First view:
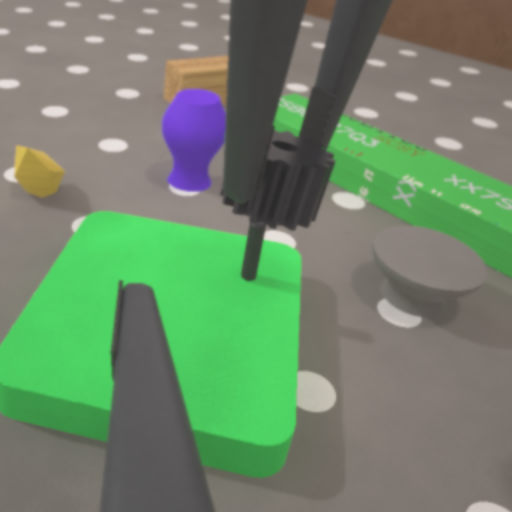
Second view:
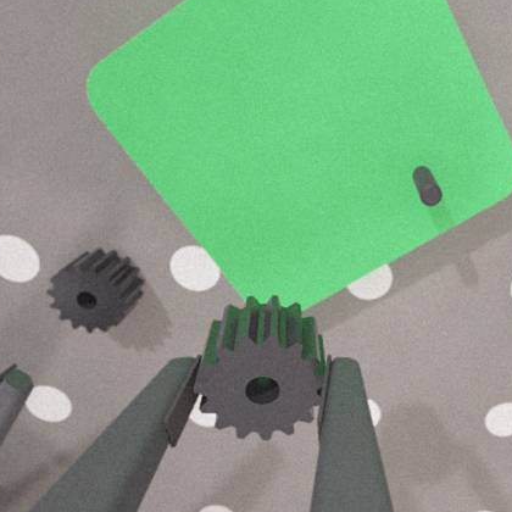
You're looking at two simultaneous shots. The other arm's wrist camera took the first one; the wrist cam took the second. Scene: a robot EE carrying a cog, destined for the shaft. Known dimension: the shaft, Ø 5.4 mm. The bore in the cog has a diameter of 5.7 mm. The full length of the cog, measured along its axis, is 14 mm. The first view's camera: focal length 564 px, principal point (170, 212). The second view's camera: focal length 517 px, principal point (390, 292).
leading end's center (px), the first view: (267, 205)
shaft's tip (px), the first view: (258, 221)
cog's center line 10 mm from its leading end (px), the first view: (279, 164)
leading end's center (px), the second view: (265, 345)
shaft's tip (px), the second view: (431, 196)
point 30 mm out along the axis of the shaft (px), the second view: (451, 238)
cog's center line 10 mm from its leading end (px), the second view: (263, 375)
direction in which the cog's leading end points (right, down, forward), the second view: [-0.17, -0.44, 0.88]
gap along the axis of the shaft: 29.9 mm
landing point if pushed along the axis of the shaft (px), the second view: (287, 282)
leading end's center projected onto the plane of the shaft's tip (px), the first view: (248, 305)
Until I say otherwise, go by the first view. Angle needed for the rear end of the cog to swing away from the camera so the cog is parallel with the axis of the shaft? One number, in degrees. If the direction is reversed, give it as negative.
-6
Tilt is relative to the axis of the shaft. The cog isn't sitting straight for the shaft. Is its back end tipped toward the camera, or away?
Away
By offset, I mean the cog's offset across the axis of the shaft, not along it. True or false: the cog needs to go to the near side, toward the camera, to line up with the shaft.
False
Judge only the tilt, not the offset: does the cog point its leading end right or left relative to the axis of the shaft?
left
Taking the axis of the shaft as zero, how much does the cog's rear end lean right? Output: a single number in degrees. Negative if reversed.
+5
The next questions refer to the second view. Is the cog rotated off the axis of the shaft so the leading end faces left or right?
left
